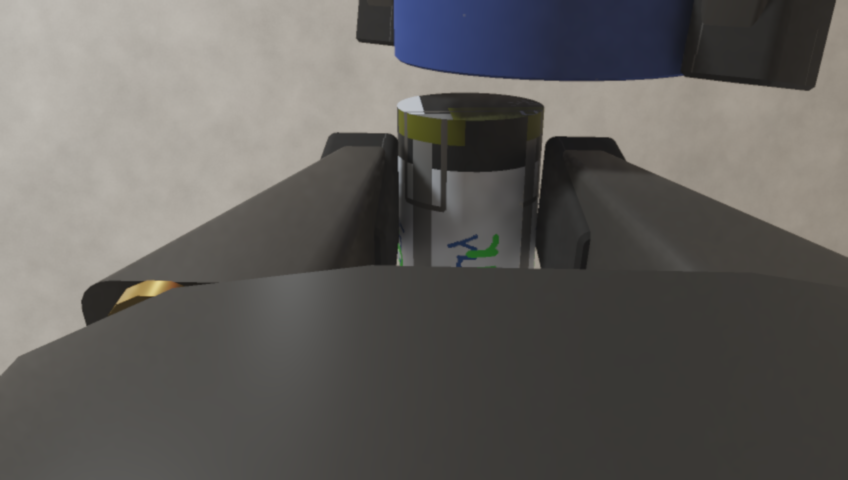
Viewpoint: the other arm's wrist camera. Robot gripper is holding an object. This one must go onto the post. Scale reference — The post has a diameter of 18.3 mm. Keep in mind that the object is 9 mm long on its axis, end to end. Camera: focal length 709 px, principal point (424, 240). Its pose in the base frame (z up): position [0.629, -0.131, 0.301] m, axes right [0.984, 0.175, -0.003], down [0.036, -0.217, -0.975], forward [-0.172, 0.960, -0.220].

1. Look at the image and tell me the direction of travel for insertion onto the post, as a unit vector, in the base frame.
[-0.03, 0.15, -0.99]

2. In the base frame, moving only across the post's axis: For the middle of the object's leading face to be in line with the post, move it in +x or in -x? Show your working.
Move right ≈ -9.4 mm, along [1.00, 0.06, -0.02]
Move away from the camera ≈ 1.2 mm, along [-0.06, 0.99, 0.15]
x: -9.4 × 1.0 + 1.2 × -0.06 = -9.5 mm
Answer: -x

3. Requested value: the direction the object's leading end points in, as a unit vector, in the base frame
[-0.03, 0.15, -0.99]
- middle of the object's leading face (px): (550, 57)
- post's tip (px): (470, 105)
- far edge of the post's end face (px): (474, 92)
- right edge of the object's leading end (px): (710, 60)
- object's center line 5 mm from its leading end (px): (553, 13)
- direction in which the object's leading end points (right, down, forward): [0.00, 0.93, 0.37]
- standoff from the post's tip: 6.1 mm
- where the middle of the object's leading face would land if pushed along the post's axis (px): (546, 108)
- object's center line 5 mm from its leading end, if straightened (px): (553, 13)
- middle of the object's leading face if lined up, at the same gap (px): (471, 54)
